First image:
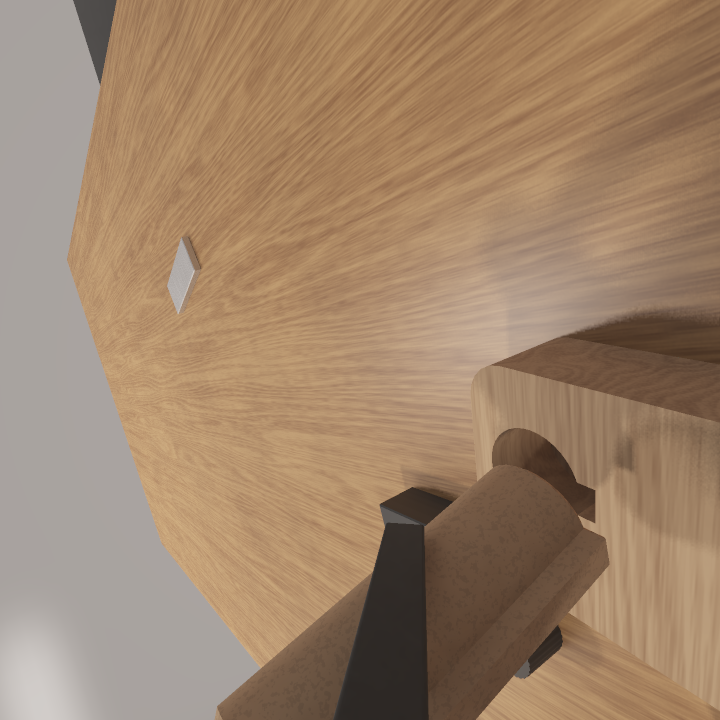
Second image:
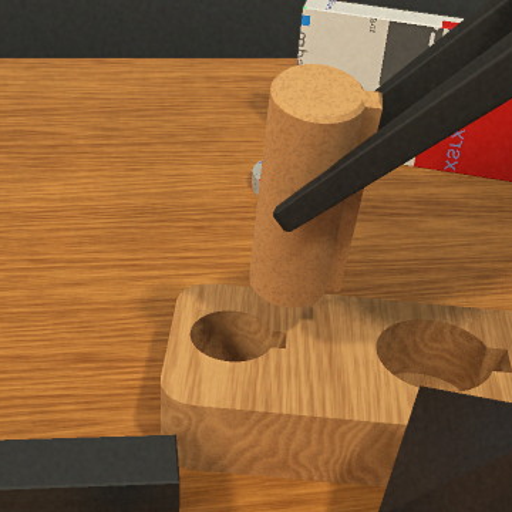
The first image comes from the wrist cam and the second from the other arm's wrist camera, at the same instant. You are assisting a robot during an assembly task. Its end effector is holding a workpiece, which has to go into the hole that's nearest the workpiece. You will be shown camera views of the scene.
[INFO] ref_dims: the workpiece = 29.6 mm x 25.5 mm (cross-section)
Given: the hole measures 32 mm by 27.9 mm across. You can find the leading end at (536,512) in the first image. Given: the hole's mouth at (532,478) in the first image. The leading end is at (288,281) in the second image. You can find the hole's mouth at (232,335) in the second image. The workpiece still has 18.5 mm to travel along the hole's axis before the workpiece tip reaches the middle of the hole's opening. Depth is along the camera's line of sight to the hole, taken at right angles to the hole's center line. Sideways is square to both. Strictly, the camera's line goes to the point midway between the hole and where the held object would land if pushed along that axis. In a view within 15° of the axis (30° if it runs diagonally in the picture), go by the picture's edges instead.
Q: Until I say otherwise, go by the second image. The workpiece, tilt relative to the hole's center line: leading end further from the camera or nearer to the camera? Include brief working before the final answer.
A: If it were straight, the workpiece would be seen about 57° from end-on
It's seen about 45° from end-on
Its back end leans 57 - 45 = 12° nearer to the camera, so its leading end points further from the camera
Answer: Further
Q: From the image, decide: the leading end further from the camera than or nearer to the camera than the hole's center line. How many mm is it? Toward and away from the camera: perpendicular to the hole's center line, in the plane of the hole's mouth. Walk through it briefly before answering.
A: The second image: leading end at (288,281), hole at (232,335)
The first image: leading end at (536,512), hole at (532,478)
Let g be the gap along the axis, d the offset away from the second image's camera, and s the offset to the right in the second image
s ≈ 16.6 mm
In the second image it looks 18.8 mm out along the axis: 0.8 g + 0.6 d - 0.02 s = 18.8
In the first image it looks 3.1 mm out along the axis: 0.76 g - 0.45 d - 0.47 s = 3.1
Solving: g = 18.6 mm, d = 7.1 mm
Answer: Further, 7.1 mm
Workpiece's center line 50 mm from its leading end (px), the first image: (358,686)
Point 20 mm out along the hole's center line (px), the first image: (477,511)
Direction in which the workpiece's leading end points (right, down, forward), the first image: [0.76, -0.47, 0.45]
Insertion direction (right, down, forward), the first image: [0.82, -0.28, 0.50]
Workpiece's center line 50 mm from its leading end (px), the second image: (308,154)
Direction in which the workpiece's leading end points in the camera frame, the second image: [-0.09, 0.59, 0.80]
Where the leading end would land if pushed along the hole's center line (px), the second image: (282,327)
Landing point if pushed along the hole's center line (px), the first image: (589,478)
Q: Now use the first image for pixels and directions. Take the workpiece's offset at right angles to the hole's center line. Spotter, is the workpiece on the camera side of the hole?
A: Yes
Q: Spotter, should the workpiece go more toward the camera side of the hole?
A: No
